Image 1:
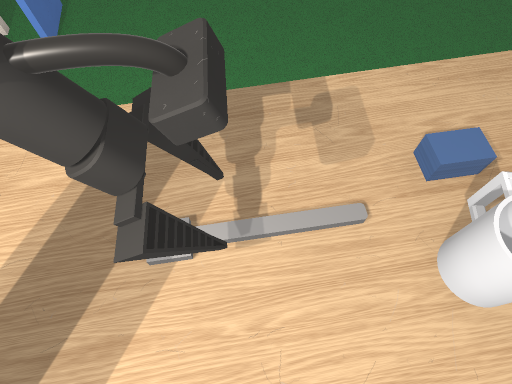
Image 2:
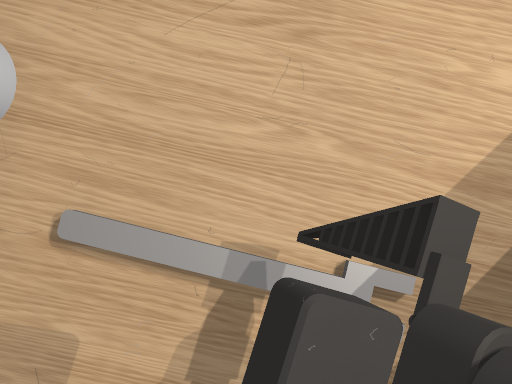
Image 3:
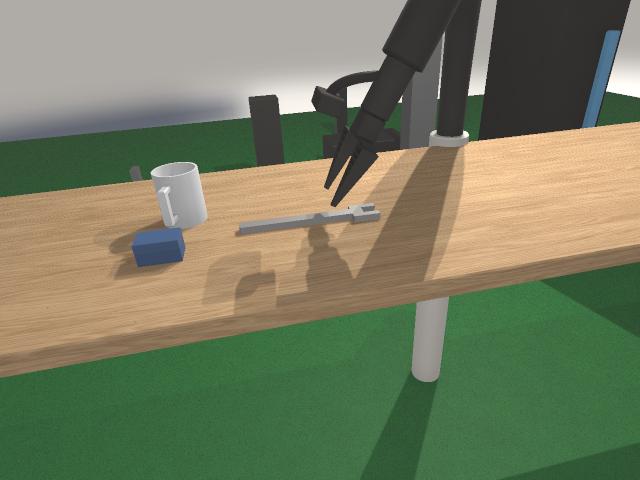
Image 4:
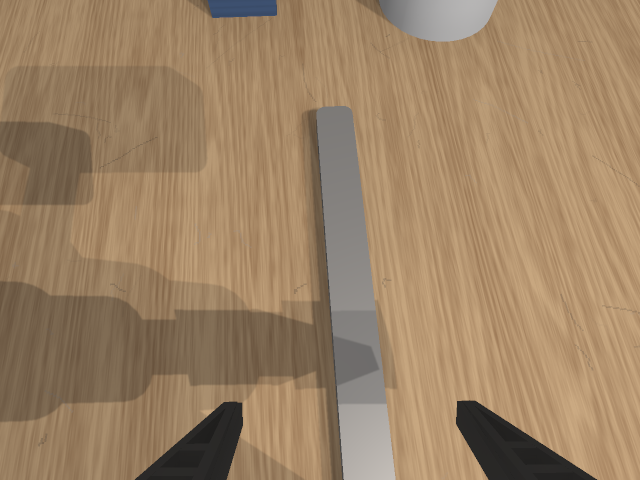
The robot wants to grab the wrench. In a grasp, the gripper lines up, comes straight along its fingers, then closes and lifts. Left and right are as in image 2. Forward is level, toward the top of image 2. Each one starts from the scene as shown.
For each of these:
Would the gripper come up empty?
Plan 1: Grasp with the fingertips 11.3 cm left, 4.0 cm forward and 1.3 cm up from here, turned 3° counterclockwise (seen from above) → Yes.
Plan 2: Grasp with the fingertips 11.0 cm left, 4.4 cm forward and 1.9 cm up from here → Yes.
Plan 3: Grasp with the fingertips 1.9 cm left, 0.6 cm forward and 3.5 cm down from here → No.
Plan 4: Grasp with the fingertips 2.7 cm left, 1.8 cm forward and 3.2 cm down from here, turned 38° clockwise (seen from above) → Yes.
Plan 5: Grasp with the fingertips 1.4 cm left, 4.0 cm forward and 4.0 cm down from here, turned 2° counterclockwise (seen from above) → Yes.
